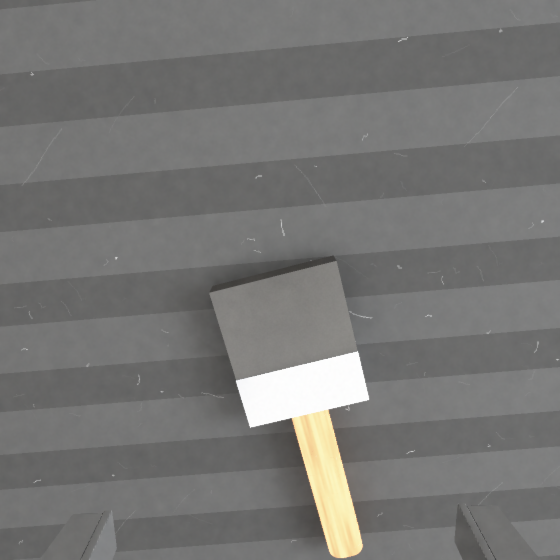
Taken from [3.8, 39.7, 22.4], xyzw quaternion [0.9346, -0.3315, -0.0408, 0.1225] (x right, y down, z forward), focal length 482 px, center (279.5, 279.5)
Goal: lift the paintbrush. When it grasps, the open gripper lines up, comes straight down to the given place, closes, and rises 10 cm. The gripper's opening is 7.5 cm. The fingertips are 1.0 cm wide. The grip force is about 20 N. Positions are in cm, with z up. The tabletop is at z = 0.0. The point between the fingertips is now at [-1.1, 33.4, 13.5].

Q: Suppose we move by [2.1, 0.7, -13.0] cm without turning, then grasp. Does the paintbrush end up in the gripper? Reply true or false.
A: false

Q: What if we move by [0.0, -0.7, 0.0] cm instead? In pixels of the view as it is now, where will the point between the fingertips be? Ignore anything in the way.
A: [303, 544]

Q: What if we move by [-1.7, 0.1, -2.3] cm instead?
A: [230, 492]
